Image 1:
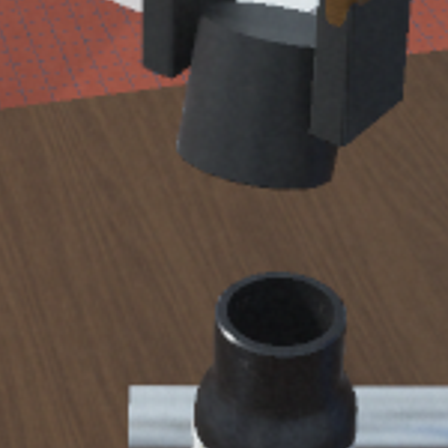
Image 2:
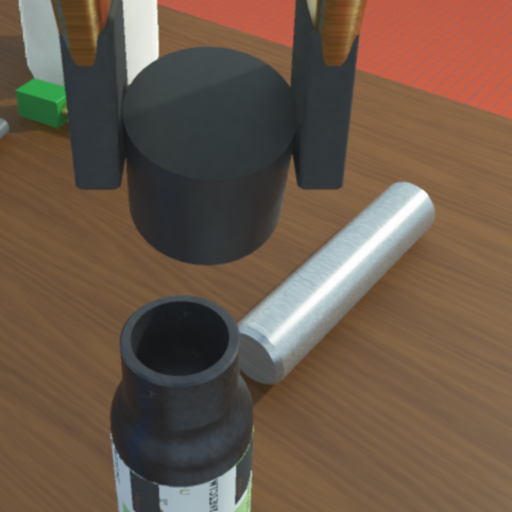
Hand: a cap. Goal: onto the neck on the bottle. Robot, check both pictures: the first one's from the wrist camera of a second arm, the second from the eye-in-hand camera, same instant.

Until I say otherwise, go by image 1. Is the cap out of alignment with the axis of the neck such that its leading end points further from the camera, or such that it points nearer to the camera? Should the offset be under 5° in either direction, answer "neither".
Nearer

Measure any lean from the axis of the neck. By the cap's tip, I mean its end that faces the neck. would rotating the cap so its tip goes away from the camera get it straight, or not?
yes

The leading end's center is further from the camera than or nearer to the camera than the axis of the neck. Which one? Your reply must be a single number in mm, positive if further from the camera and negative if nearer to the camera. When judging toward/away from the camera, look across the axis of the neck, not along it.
0

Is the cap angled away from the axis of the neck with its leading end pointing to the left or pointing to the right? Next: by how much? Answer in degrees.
Left, 8°

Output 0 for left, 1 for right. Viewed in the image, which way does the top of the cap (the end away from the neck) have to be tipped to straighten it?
0

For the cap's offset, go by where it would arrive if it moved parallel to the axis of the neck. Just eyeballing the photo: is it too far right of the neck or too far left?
It's too far left.

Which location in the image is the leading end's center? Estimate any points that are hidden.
(254, 161)

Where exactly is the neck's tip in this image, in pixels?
(280, 311)

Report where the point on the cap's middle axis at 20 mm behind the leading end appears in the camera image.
(276, 44)

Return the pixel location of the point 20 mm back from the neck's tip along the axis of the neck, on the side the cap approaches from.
(285, 215)

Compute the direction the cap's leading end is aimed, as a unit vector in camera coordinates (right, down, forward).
[-0.18, 0.96, 0.21]

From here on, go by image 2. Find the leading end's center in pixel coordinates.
(205, 199)

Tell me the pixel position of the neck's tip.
(179, 336)

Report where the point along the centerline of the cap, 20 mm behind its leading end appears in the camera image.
(209, 123)

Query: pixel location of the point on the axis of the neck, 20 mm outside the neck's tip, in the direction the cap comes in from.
(177, 254)

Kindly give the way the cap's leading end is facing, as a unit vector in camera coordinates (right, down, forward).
[-0.04, 0.65, 0.76]

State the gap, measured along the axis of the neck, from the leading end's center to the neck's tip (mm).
30 mm

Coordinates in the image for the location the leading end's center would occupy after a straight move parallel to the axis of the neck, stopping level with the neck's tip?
(205, 325)

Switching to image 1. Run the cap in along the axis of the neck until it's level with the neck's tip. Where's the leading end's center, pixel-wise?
(248, 308)

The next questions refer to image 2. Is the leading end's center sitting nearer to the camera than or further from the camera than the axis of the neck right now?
Further

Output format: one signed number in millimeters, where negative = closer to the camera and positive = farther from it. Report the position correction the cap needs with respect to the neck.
-3

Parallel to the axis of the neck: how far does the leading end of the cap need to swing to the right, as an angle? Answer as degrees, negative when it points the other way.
2

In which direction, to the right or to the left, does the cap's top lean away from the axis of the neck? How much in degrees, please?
Right, 2°

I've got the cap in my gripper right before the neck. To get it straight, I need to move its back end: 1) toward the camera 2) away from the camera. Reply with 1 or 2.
2

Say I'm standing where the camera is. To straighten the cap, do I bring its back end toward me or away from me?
Away
